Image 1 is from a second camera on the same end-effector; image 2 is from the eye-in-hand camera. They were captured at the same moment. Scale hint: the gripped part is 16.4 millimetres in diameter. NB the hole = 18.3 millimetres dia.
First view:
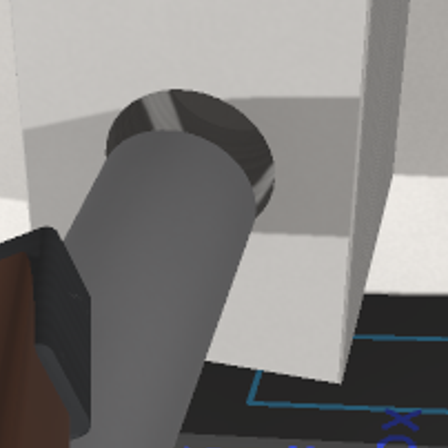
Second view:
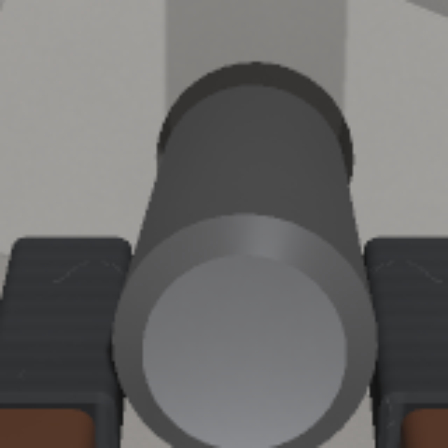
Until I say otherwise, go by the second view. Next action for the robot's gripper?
It's lined up and straight, so slide it straight in.
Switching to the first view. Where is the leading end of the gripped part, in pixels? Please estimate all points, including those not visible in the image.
x=181, y=188
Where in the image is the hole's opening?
x=188, y=165
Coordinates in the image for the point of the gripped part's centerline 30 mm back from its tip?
x=95, y=383
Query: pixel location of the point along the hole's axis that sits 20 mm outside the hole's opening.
x=136, y=281
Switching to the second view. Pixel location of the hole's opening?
x=254, y=159
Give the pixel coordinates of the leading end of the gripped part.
x=253, y=171
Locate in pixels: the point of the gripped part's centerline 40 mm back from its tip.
x=246, y=306
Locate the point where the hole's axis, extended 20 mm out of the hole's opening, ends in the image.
x=254, y=213
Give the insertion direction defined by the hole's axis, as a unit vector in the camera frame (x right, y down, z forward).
[0.01, -0.17, 0.99]
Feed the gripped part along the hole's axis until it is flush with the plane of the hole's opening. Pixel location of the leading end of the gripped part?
x=253, y=161
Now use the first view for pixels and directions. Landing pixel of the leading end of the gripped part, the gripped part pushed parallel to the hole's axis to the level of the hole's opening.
x=191, y=166
